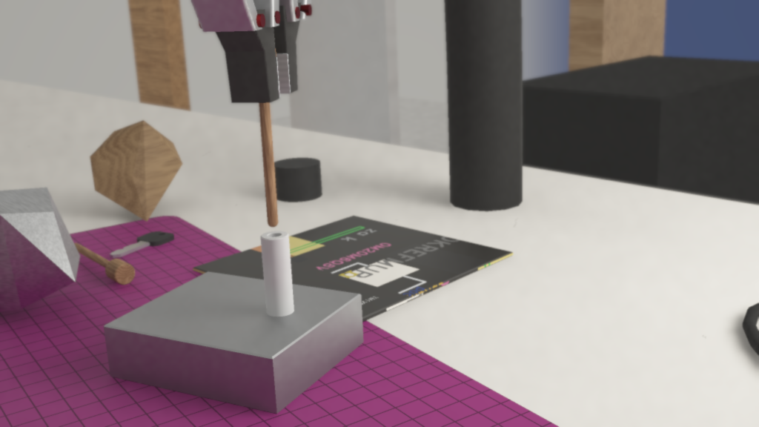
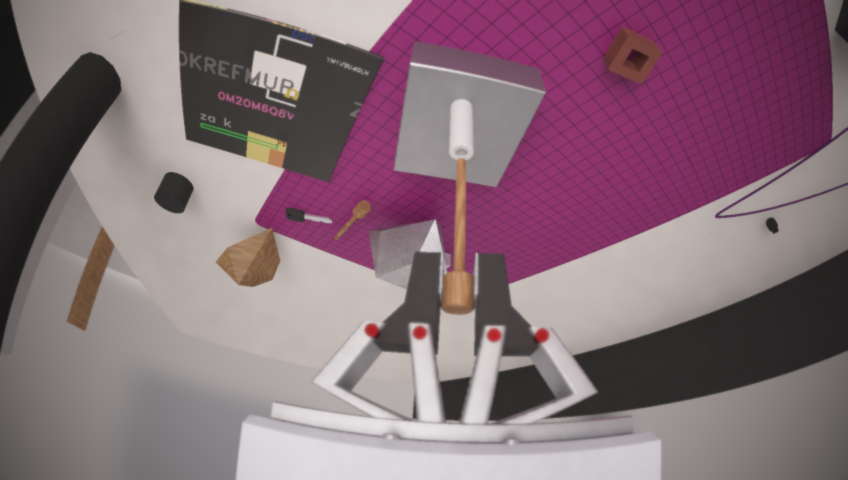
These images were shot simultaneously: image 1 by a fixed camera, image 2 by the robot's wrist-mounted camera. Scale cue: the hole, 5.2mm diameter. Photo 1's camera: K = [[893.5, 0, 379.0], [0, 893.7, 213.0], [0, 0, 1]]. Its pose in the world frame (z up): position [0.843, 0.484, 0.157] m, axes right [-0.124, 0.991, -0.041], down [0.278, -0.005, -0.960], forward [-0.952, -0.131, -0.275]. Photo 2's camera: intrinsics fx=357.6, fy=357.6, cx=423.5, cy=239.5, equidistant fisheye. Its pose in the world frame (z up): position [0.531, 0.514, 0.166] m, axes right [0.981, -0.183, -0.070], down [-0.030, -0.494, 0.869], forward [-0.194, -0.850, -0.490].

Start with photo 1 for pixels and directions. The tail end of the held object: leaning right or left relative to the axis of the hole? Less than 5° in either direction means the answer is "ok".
ok
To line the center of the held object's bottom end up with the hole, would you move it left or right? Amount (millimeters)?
0.3 mm right
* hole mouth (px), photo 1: (274, 234)
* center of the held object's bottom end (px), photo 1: (273, 227)
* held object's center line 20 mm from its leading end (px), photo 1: (269, 177)
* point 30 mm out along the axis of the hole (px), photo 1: (268, 159)
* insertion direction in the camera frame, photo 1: [0.04, 0.96, 0.28]
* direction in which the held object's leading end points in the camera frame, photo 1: [0.04, 0.96, 0.27]
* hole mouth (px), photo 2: (461, 153)
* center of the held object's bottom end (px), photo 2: (461, 158)
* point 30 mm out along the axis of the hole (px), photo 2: (460, 208)
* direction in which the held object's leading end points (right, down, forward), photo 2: [0.07, -0.87, 0.49]
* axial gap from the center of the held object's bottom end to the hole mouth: 3.2 mm
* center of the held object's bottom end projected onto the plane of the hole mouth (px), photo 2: (461, 153)
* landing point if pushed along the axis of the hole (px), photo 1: (273, 234)
